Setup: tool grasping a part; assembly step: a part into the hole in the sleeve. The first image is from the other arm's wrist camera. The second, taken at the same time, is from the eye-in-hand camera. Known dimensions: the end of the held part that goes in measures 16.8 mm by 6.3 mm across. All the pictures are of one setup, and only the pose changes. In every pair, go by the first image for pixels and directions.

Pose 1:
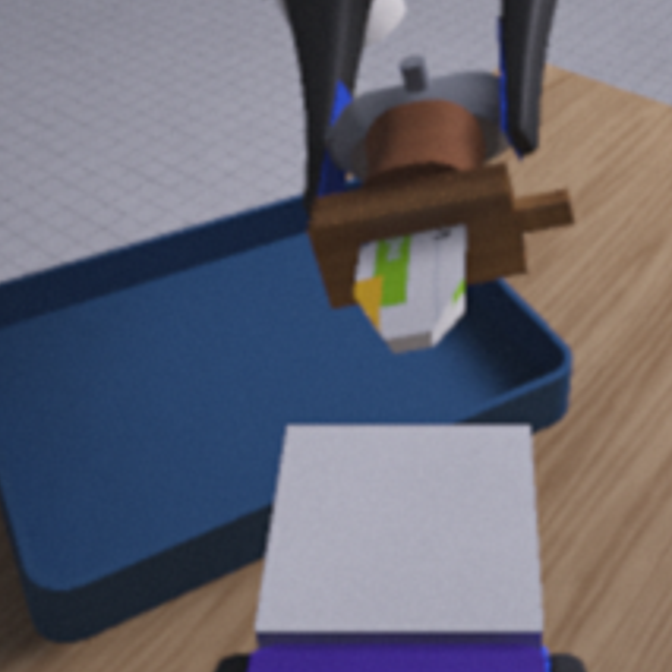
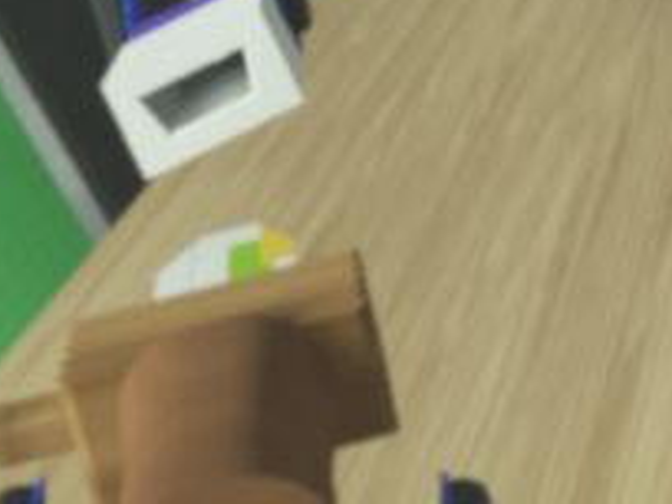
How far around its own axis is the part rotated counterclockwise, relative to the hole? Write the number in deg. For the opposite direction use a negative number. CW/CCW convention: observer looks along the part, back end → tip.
-13
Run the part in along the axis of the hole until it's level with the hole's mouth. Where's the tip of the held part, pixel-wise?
(401, 537)

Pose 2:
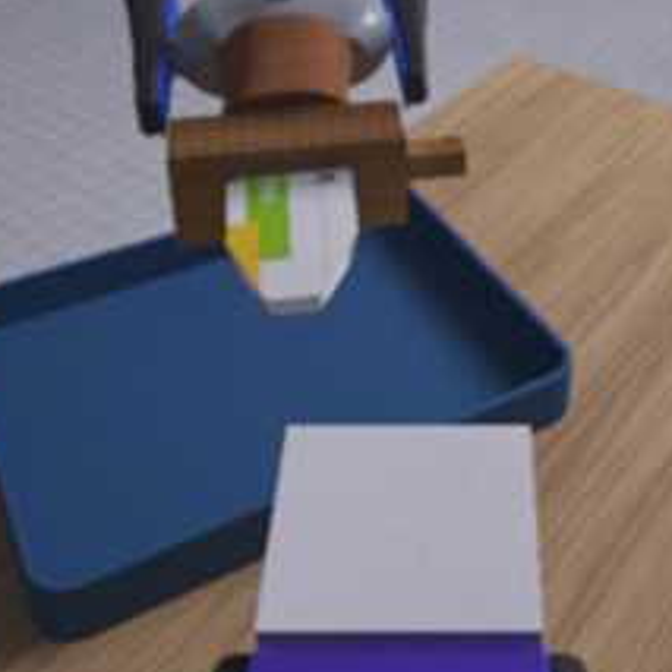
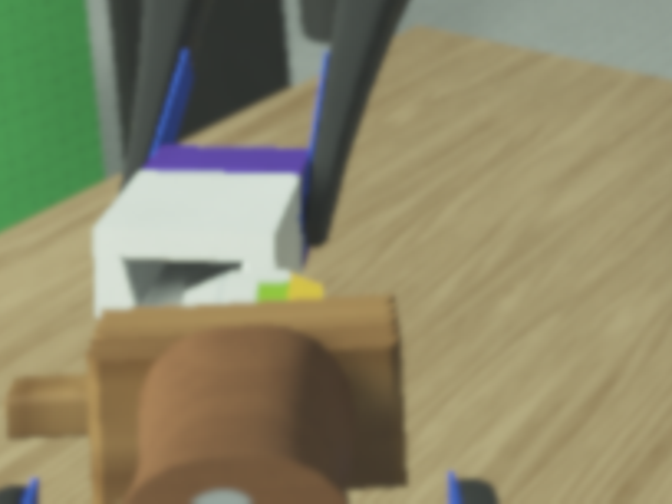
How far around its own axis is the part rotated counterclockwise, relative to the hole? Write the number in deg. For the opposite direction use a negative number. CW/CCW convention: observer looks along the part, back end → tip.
1
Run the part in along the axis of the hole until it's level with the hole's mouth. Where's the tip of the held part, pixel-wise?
(276, 419)

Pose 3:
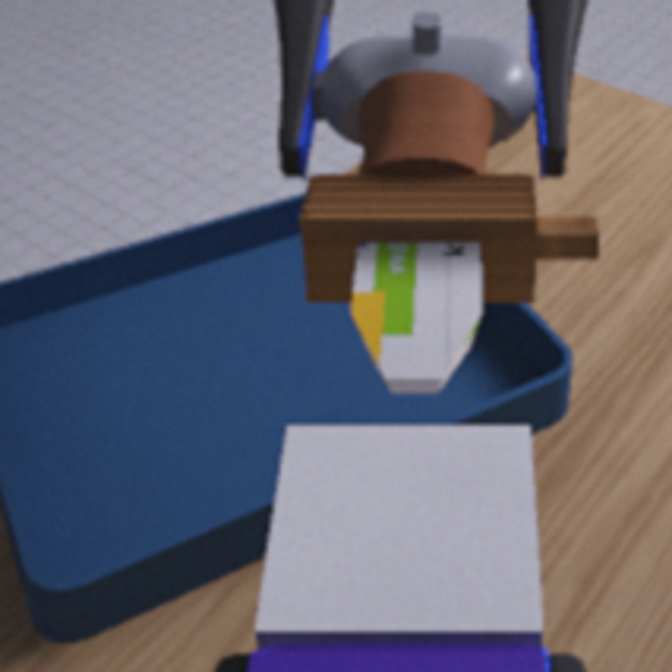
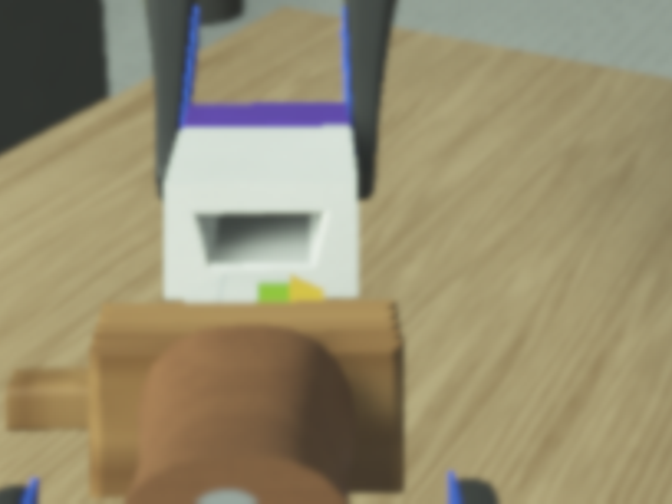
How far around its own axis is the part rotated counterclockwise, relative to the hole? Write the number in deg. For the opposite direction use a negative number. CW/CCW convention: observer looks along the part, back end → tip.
0
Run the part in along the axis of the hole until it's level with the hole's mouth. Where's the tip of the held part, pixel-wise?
(410, 473)

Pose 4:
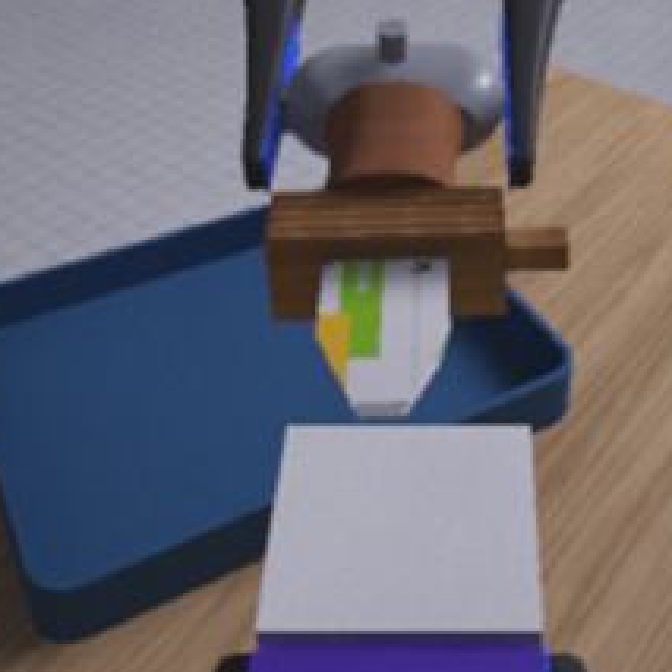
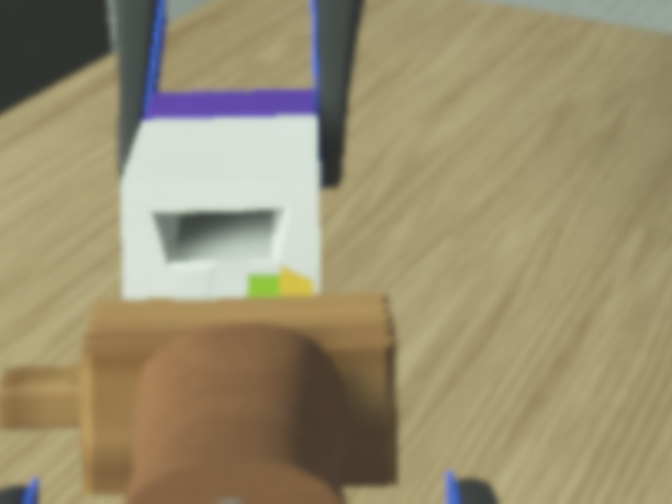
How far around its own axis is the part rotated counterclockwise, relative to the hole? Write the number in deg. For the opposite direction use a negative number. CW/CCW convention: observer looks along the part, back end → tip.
-1
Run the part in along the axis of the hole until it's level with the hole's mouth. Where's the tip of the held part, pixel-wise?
(376, 474)

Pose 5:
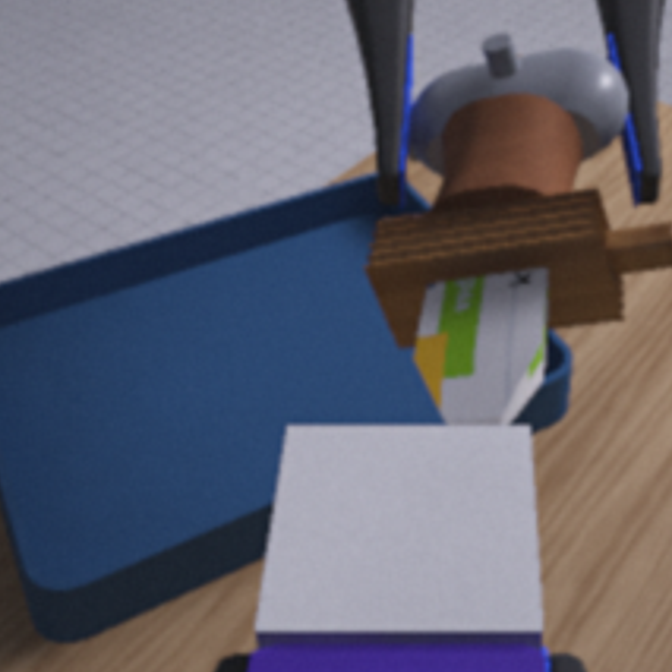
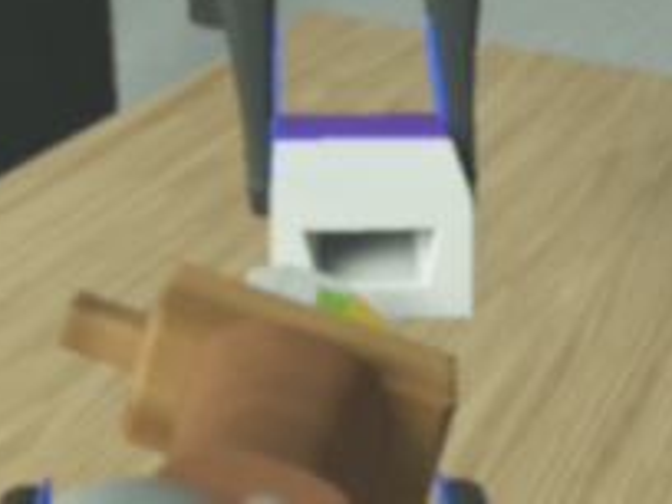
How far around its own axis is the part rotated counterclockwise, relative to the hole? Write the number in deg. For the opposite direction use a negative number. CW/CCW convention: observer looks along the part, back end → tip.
-17
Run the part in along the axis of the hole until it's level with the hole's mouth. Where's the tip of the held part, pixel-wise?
(477, 474)

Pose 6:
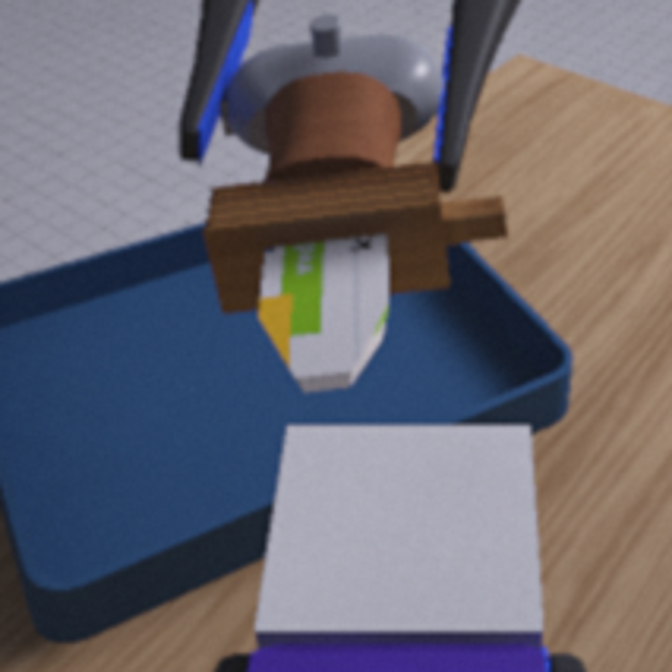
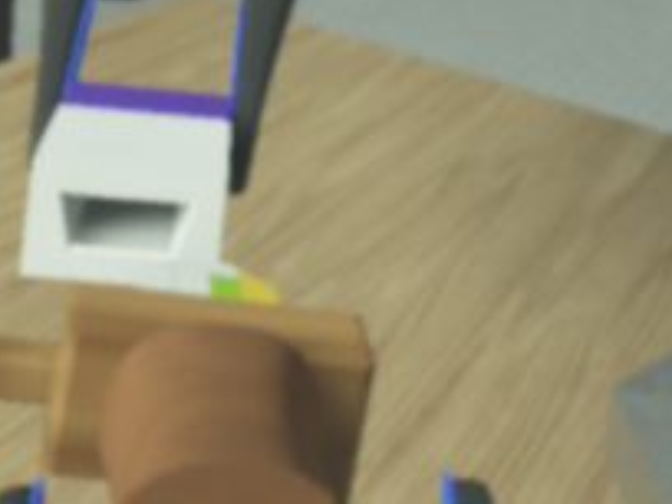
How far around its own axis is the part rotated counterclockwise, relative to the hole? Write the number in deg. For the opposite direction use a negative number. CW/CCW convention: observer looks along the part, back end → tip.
-4
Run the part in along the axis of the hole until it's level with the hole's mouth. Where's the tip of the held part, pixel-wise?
(314, 469)
